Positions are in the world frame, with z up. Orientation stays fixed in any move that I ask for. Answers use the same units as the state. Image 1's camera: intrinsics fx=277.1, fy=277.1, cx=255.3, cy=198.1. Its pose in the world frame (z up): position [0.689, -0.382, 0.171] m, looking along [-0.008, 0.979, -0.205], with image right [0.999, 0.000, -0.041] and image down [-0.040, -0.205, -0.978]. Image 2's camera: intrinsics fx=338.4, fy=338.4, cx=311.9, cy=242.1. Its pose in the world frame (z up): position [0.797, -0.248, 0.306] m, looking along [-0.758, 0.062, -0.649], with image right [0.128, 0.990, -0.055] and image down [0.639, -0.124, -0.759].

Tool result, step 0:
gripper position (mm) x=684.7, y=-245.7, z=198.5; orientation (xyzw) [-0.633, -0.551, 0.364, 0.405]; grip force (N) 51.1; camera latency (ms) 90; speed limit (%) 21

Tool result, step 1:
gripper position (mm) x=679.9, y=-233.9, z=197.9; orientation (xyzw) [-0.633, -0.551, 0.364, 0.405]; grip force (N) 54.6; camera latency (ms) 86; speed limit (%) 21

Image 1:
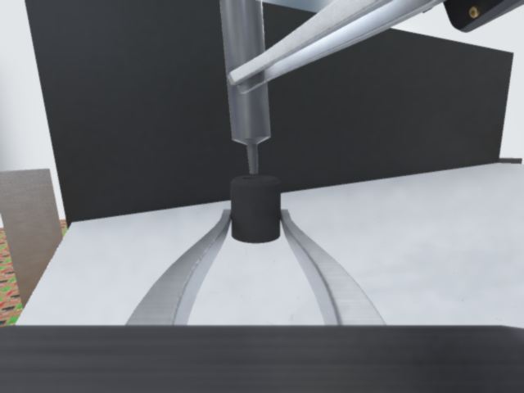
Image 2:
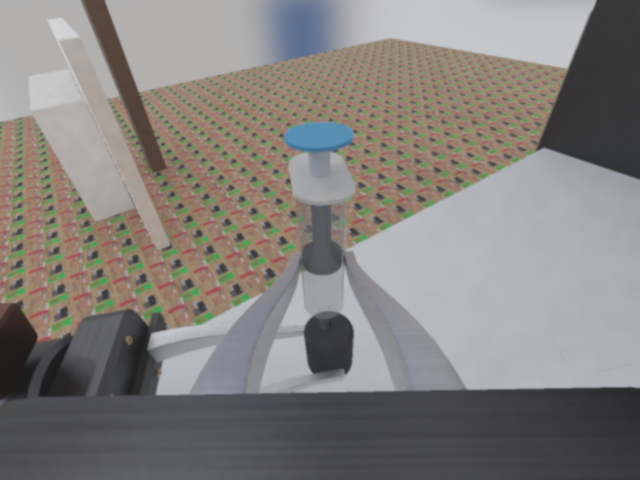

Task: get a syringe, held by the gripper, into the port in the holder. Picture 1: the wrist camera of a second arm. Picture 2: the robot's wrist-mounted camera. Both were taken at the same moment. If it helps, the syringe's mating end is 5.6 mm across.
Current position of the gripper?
x=679.9, y=-233.9, z=197.9
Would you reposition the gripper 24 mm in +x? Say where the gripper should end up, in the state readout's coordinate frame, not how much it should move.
x=703.9, y=-233.9, z=197.9
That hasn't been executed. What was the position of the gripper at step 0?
x=684.7, y=-245.7, z=198.5
